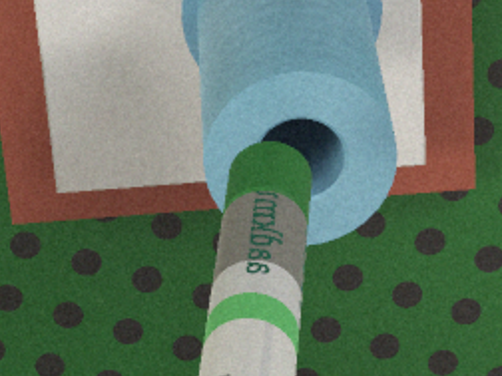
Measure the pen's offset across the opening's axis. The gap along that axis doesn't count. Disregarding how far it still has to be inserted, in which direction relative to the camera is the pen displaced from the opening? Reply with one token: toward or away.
toward

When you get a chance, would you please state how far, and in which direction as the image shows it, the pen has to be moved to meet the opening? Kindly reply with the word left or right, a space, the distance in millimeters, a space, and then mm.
right 3 mm

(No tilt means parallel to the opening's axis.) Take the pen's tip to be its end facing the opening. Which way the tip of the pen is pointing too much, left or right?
It points too much to the right.

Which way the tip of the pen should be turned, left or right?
It should be turned to the left.

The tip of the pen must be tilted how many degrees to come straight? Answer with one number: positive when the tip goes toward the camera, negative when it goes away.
-2°

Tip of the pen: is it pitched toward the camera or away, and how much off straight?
Toward, 2°

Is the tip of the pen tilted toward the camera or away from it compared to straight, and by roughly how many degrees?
Toward the camera, 2°
